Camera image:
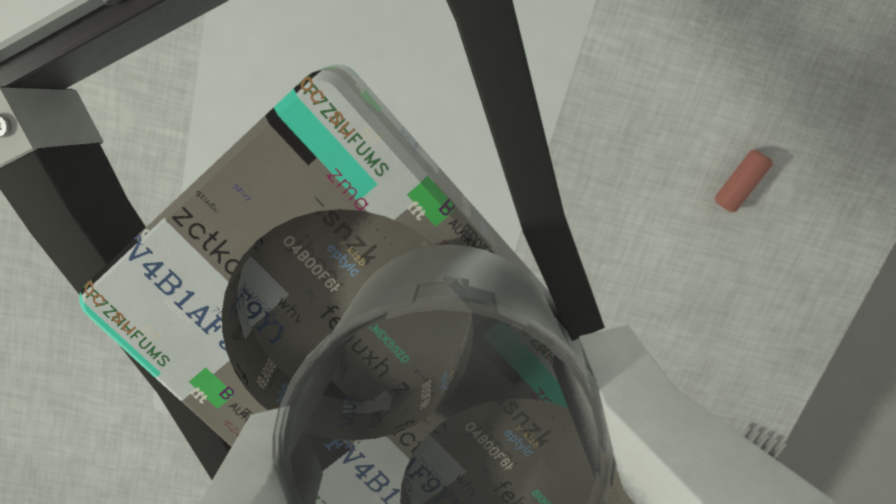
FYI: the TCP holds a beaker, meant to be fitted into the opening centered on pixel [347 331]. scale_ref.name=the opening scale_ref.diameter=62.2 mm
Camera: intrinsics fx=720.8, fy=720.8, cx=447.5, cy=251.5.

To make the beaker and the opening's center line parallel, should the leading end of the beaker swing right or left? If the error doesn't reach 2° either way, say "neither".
neither

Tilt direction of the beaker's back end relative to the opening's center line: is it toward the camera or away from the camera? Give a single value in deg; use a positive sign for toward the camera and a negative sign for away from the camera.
2.9

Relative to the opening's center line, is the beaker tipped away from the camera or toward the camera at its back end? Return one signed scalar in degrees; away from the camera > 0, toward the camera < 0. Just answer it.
-2.9
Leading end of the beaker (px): [449, 349]
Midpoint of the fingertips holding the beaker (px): [446, 408]
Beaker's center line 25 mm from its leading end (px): [446, 396]
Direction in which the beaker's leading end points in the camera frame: [0.03, -0.26, 0.97]
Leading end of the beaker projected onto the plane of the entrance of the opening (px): [450, 337]
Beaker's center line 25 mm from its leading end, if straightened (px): [448, 402]
